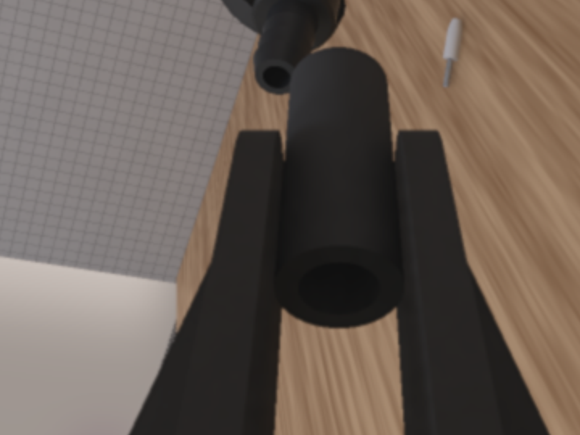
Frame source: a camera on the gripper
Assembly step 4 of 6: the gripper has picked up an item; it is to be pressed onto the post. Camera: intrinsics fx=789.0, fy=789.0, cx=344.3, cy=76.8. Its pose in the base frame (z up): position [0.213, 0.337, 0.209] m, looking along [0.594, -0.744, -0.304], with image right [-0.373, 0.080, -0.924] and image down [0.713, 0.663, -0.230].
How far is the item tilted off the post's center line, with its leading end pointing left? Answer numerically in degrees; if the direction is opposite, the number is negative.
6
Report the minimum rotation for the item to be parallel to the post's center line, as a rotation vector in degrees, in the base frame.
[6, 1, -3]
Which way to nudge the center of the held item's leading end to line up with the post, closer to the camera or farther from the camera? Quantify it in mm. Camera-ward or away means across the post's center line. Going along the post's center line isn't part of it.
farther, 2.2 mm
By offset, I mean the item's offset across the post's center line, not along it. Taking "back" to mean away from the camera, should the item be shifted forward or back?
back
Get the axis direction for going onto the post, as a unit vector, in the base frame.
[0.00, -0.98, -0.20]
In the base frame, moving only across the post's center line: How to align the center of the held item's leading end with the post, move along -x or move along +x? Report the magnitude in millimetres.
+x, 3.7 mm
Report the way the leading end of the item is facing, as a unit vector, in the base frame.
[0.05, -0.99, -0.10]
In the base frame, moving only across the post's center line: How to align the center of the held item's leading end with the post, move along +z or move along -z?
+z
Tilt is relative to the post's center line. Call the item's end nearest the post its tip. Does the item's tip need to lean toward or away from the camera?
It needs to lean toward the camera.
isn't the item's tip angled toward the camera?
no
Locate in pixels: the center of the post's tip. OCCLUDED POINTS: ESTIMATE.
(276, 77)
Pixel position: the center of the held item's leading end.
(339, 85)
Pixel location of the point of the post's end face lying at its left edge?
(254, 72)
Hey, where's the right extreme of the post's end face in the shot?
(298, 82)
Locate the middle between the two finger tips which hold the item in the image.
(339, 165)
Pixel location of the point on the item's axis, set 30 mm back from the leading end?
(339, 252)
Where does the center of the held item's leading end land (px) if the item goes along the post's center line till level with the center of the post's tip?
(340, 79)
